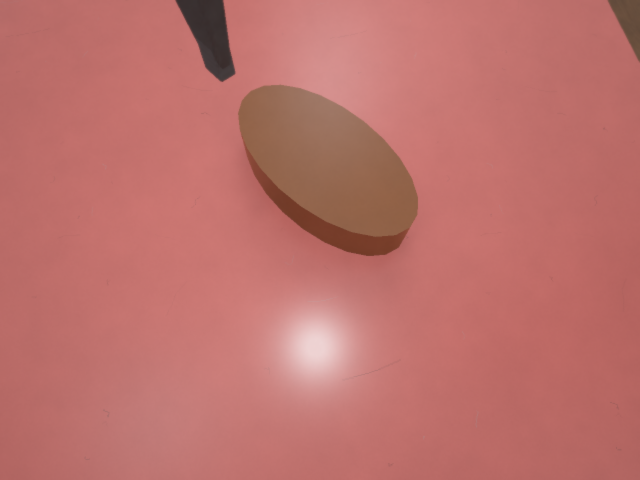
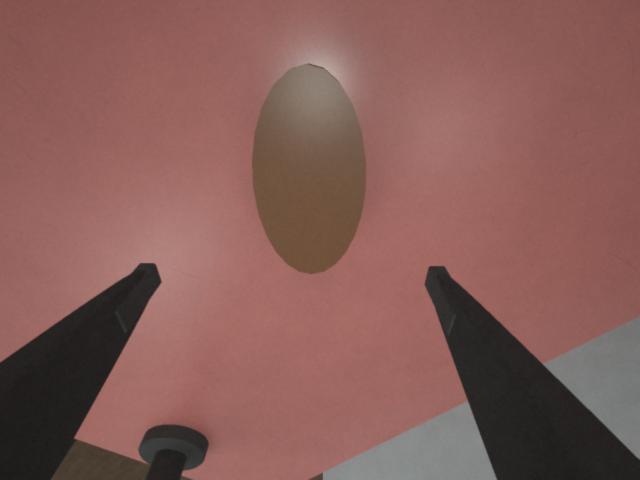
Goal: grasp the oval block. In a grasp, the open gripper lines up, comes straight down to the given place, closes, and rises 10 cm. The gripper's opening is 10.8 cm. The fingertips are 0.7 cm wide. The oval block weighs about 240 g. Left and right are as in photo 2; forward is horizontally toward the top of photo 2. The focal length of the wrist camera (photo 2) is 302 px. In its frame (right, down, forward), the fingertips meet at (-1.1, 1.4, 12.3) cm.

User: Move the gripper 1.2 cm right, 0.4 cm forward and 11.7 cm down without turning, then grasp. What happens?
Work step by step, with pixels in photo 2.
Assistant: Open fingertips: (247, 170) and (395, 171)
Their height above the table: 0.8 cm
Way in: clear.
The fingers overlap it by 2.3 cm from their tips.
Width at the pads: 7.5 cm
Once gripped, the pads press on it head-on.
Weight: about 240 g
Center of mass: (310, 180), 0.5 cm horizontally from the middle of where it's gripped
The pads can hold that.
Answer: It's held firmly, and lifts cleanly.
